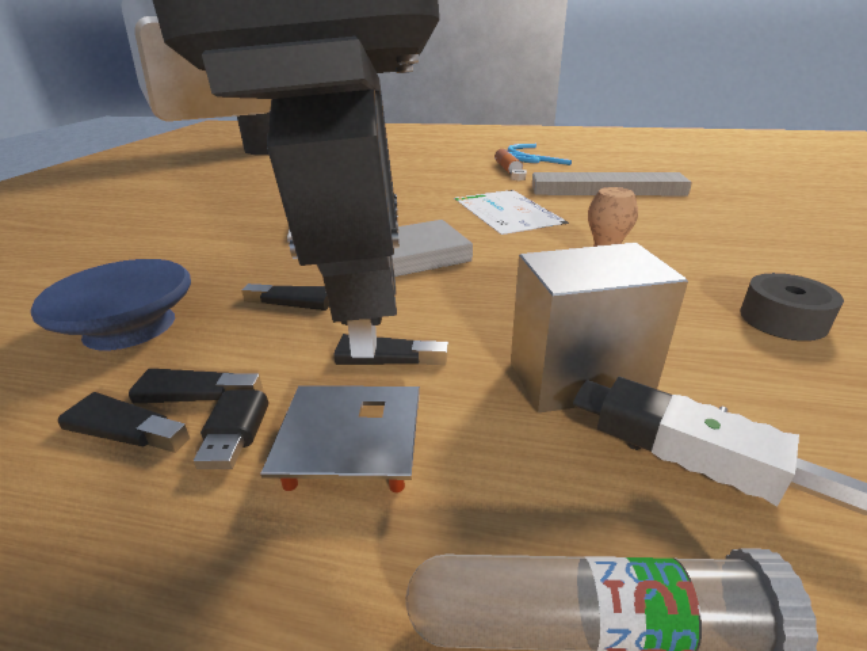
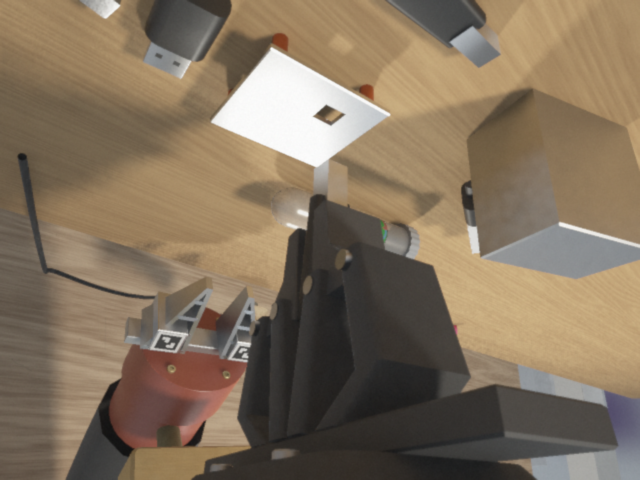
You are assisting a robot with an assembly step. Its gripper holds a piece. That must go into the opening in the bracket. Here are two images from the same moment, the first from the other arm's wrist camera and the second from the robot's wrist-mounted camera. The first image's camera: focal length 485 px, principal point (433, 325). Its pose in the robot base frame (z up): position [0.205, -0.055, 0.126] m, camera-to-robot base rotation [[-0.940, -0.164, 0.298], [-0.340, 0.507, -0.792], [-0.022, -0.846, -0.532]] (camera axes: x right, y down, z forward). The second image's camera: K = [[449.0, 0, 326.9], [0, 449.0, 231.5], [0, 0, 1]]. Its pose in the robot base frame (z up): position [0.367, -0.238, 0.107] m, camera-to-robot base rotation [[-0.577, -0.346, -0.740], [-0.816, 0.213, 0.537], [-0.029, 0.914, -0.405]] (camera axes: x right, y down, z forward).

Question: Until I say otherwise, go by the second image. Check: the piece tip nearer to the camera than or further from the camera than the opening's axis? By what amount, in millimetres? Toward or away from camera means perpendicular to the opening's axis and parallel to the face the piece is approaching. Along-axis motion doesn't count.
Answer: 3 mm nearer
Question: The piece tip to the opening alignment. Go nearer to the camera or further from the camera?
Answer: further
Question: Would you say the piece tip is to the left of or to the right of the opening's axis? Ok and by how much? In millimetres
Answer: 1 mm right
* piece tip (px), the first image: (364, 351)
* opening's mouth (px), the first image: (372, 409)
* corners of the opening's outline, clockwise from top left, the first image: (362, 401), (385, 401), (382, 417), (358, 417)
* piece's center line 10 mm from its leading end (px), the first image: (361, 325)
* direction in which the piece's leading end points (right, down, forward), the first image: [0.00, 0.84, 0.55]
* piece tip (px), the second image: (330, 167)
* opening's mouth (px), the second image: (328, 115)
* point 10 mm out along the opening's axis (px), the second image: (327, 140)
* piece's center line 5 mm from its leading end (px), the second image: (330, 181)
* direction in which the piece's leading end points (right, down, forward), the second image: [0.02, -0.93, 0.38]
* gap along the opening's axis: 22 mm
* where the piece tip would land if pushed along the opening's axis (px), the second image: (332, 109)
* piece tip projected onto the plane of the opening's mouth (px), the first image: (370, 402)
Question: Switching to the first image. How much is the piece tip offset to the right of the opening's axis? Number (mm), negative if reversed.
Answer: 0
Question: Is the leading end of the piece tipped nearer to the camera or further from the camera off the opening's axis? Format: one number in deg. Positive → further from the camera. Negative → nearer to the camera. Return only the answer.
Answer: 1
